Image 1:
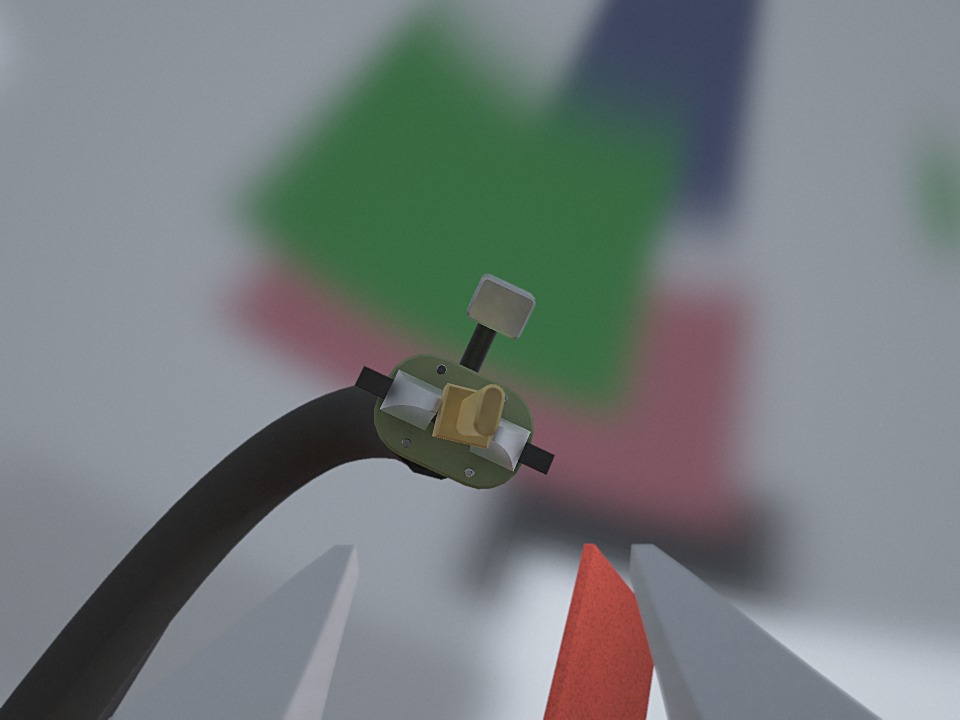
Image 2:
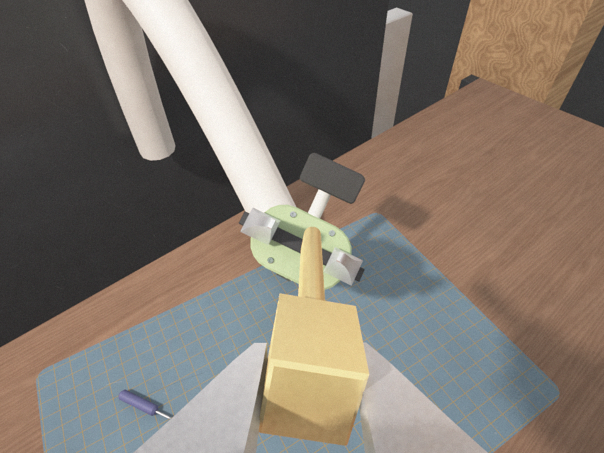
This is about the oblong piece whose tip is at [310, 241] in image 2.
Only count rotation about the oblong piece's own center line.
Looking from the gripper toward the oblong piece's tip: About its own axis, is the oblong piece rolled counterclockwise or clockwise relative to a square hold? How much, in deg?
Clockwise, 11°
